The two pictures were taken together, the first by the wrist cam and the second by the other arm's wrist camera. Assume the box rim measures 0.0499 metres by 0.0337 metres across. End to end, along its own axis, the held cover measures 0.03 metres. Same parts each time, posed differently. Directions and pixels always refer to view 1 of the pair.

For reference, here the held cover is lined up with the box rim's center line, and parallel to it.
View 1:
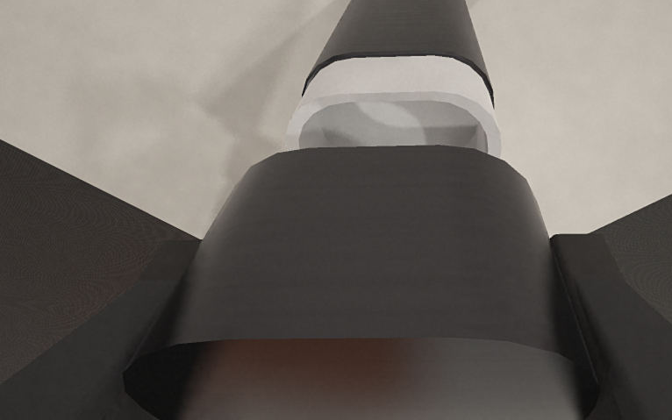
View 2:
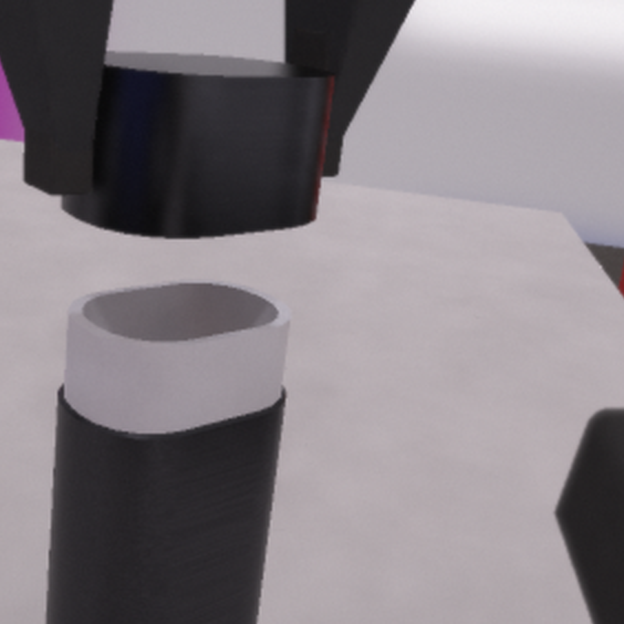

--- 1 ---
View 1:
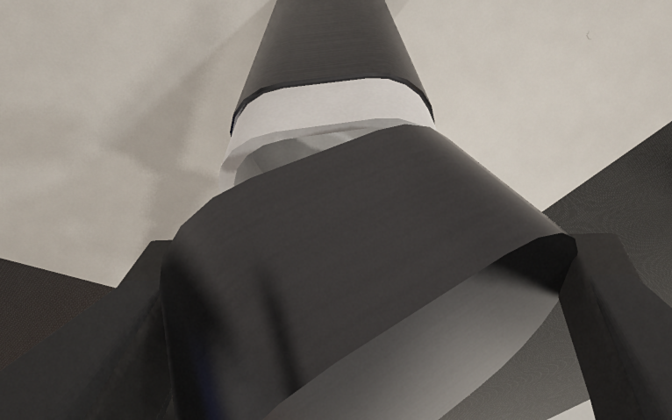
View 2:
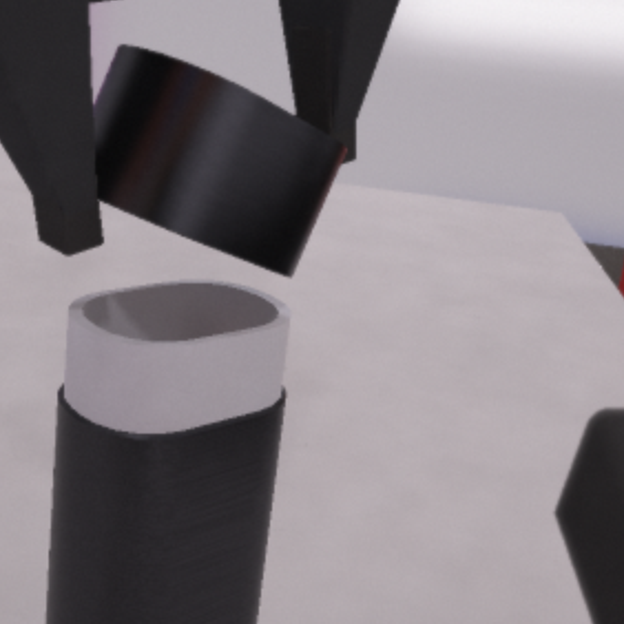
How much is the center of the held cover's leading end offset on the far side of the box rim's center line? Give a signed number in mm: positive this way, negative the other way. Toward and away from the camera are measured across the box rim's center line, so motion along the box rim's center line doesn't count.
-3.1
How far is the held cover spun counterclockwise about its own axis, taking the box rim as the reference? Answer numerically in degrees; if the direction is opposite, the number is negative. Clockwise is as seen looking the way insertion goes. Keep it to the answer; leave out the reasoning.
0.0
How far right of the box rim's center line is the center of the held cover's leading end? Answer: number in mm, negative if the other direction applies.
-0.6
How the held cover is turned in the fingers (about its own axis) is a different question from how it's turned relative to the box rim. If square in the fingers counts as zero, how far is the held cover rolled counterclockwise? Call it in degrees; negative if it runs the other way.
-0.4
